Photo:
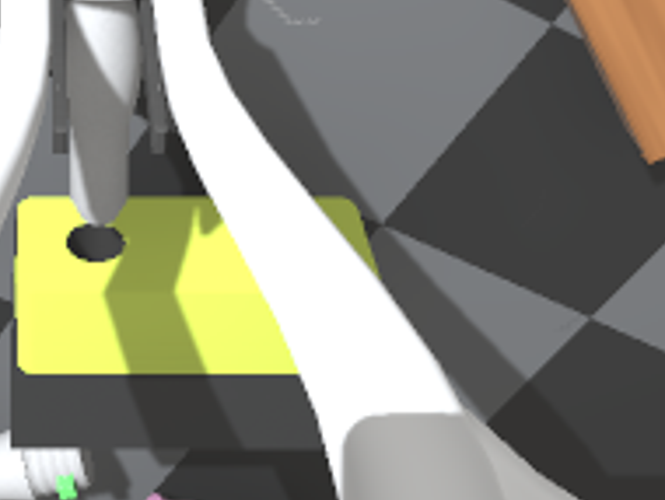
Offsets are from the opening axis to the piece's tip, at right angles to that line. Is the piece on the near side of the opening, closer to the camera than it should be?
Yes

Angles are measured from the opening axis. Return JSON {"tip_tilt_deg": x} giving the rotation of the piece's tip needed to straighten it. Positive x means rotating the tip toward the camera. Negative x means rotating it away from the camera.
{"tip_tilt_deg": -7.8}

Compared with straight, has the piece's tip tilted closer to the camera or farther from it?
Closer to the camera.
